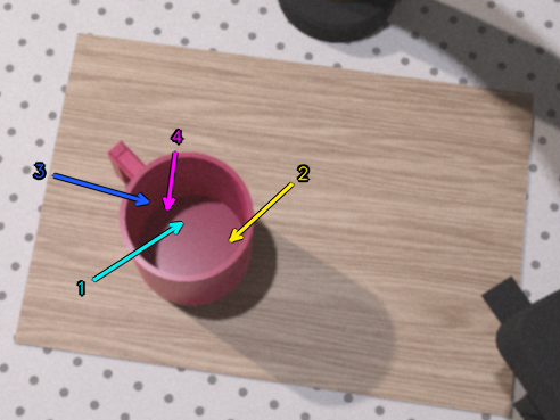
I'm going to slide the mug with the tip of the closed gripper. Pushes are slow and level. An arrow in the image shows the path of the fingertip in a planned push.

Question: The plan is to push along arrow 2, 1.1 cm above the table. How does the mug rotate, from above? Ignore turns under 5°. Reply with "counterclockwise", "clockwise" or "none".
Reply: clockwise
